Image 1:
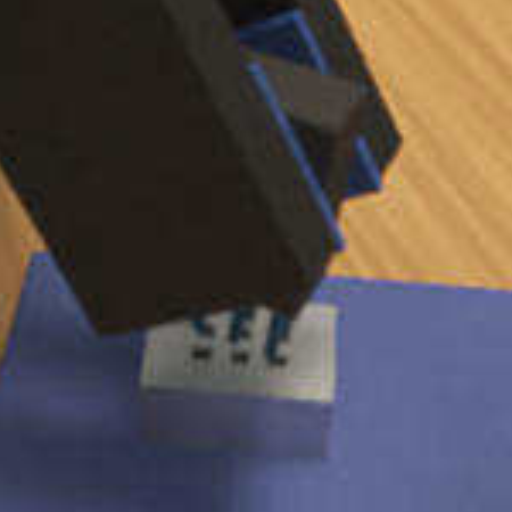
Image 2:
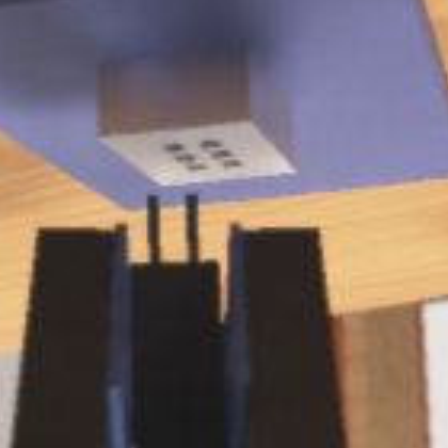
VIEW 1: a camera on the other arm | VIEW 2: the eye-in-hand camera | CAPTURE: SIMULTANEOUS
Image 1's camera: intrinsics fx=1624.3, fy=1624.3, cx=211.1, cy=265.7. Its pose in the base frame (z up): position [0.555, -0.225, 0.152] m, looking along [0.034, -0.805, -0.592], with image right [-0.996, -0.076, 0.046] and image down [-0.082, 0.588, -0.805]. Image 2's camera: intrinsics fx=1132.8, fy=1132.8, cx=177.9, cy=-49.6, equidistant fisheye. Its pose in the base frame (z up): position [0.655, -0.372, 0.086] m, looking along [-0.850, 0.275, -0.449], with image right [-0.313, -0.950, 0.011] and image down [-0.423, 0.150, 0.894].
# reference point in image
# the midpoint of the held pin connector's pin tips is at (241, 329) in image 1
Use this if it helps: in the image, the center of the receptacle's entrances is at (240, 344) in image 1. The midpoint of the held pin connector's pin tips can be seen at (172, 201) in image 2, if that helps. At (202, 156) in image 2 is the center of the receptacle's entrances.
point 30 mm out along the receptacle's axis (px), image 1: (261, 62)
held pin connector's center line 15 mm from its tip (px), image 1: (266, 194)
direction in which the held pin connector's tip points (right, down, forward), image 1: [-0.13, 0.79, 0.60]
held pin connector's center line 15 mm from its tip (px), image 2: (177, 362)
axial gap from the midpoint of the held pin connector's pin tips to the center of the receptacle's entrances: 4.1 mm
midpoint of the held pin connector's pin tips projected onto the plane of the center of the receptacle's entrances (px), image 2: (171, 159)
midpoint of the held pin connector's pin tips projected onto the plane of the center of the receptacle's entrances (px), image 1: (238, 364)
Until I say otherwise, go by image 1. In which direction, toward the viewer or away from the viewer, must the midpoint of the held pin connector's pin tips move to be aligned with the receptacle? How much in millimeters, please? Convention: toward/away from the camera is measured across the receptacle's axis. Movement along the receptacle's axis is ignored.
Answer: 3.0 mm away
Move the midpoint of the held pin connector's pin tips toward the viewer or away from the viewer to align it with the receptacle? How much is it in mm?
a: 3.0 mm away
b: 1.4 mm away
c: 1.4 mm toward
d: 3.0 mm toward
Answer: a
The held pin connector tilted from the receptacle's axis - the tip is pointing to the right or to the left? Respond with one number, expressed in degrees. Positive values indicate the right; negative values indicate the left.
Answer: -5
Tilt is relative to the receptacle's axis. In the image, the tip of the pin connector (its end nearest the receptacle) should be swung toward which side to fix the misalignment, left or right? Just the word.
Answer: right
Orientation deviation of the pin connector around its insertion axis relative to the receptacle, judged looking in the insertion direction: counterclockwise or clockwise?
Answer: clockwise
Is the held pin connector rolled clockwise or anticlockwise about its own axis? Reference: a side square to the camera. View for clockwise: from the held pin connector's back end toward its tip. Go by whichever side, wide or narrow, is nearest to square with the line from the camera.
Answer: clockwise
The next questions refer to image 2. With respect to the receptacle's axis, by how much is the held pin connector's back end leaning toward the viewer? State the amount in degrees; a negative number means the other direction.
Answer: -5
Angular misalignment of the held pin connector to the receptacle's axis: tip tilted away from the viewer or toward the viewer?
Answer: toward
